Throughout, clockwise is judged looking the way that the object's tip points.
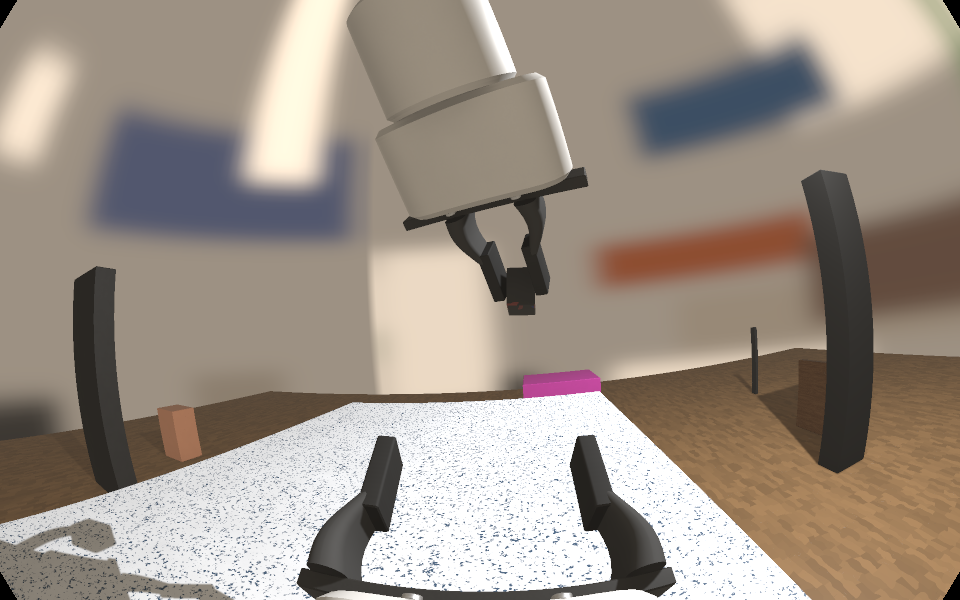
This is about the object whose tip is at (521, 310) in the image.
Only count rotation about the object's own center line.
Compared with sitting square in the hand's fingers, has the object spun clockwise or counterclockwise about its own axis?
Counterclockwise
